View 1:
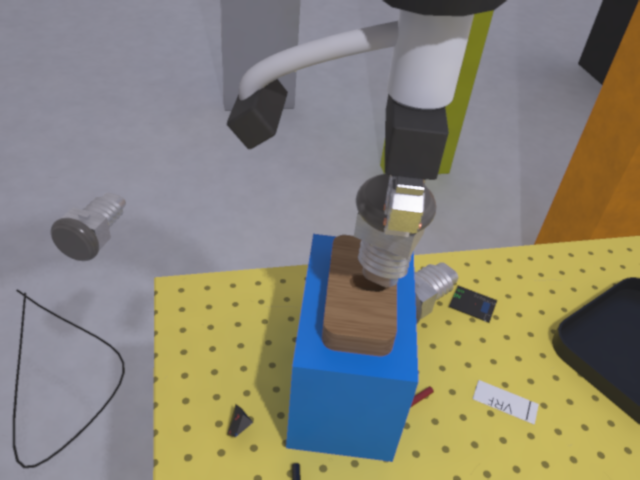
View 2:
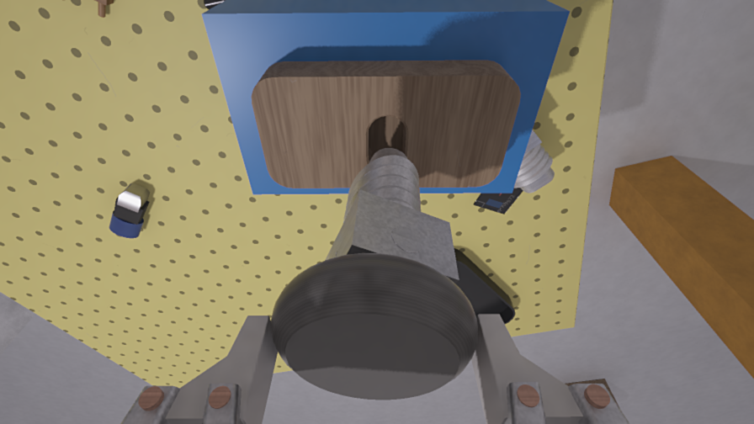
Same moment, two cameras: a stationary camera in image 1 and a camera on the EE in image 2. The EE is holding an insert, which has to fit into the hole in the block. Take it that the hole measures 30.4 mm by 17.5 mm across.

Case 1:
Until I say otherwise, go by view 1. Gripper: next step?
Tilt the insert's tail end 4° away from the camera, pivoting on its tip. Turn it 23° counterclockwise, as seen from its tail end. Shift the insert 8.3 mm left and 0.8 mm away from the camera. Then slide it straight in.
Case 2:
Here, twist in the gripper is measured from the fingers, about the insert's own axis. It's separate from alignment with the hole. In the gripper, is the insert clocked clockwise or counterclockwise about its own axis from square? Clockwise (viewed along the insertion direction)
clockwise
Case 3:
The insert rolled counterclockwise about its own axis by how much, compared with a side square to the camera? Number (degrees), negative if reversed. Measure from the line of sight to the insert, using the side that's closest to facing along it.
-15
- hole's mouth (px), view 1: (368, 282)
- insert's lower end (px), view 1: (379, 276)
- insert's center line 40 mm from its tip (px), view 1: (387, 241)
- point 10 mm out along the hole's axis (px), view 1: (369, 273)
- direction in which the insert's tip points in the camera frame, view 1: [-0.07, 0.70, 0.71]
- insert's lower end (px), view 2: (383, 174)
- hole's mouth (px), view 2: (386, 147)
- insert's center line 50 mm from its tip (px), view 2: (378, 255)
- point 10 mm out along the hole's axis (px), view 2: (387, 158)
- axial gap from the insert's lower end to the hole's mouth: 10.3 mm
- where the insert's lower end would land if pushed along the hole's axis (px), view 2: (383, 162)
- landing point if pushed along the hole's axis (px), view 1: (378, 285)
